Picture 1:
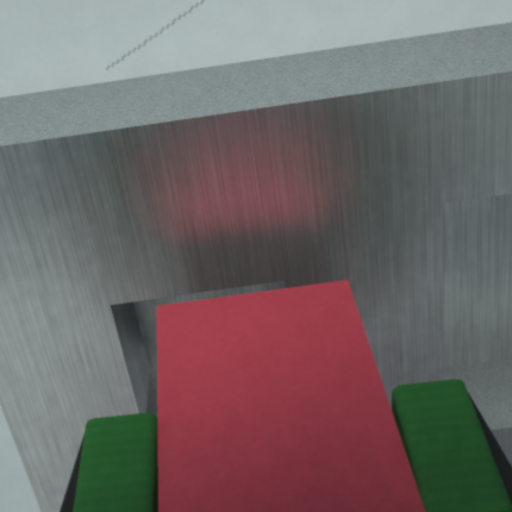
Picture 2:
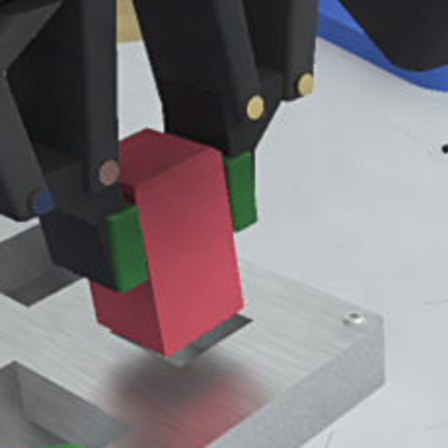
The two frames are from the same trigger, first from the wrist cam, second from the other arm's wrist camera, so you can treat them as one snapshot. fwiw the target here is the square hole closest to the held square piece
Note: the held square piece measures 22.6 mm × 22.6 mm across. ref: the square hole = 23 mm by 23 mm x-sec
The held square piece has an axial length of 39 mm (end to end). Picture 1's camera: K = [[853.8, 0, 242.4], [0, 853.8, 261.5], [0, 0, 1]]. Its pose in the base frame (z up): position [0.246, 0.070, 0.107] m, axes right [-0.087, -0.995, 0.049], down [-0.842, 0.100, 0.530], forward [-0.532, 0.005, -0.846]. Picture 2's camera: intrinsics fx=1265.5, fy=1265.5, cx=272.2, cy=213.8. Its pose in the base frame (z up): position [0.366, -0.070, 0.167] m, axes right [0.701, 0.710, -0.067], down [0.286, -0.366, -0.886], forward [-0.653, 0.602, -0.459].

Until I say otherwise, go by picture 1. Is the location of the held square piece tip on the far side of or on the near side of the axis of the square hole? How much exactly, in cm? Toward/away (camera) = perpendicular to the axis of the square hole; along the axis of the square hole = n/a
0.5 cm to the near side

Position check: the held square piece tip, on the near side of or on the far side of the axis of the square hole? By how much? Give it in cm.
0.5 cm to the near side

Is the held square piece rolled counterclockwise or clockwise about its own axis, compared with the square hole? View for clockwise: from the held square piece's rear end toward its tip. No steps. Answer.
clockwise

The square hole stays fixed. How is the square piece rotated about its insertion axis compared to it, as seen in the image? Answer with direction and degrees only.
clockwise 2 degrees

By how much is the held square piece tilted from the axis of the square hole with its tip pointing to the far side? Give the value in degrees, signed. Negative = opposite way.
-2
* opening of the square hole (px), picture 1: [211, 362]
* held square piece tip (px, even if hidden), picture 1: [259, 359]
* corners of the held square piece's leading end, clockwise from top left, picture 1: [168, 306], [336, 283], [342, 406], [191, 427]
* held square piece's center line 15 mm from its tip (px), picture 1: [274, 447]
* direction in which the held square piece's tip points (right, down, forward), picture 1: [-0.09, -0.56, 0.83]
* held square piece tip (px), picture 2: [171, 319]
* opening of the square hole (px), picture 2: [181, 326]
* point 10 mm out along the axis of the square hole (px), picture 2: [177, 287]
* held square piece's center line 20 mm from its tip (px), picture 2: [156, 238]
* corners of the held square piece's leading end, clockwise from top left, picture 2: [106, 327], [175, 286], [237, 312], [167, 357]
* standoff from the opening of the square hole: 0.7 cm
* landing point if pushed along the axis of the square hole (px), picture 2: [174, 346]
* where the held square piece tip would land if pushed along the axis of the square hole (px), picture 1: [256, 326]

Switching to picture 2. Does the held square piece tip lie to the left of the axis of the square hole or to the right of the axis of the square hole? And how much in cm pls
0.2 cm left

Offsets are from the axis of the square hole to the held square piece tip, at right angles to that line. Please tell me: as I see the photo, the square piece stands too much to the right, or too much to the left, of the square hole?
Too much to the left
